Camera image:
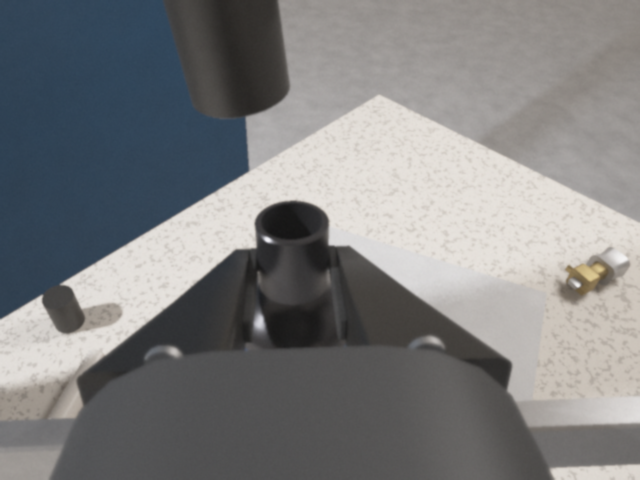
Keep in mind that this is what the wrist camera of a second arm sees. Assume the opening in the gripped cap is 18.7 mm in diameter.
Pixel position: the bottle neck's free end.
(291, 220)

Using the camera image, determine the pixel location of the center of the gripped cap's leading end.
(241, 93)

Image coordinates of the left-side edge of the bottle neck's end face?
(254, 222)

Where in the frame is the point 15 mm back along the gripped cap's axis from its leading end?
(226, 22)

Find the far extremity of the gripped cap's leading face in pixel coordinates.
(240, 71)

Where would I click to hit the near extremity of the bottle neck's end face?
(294, 244)

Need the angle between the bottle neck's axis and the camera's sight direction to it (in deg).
53°

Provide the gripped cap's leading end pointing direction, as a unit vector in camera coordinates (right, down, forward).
[0.11, 0.72, 0.68]

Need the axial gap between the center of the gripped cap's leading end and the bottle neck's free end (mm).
24.7 mm

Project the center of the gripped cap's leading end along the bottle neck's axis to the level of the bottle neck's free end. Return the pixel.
(249, 190)

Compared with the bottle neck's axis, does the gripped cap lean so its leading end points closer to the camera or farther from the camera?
Farther

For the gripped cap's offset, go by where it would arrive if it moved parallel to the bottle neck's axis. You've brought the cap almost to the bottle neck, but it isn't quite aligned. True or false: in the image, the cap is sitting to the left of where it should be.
True

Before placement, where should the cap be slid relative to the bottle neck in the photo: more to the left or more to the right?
It should be slid more to the right.

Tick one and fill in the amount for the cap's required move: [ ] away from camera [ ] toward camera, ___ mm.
Toward camera, 13.4 mm

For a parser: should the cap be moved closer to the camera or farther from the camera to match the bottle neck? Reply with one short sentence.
It should be moved closer to the camera.

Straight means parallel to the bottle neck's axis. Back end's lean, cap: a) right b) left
b

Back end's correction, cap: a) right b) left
a
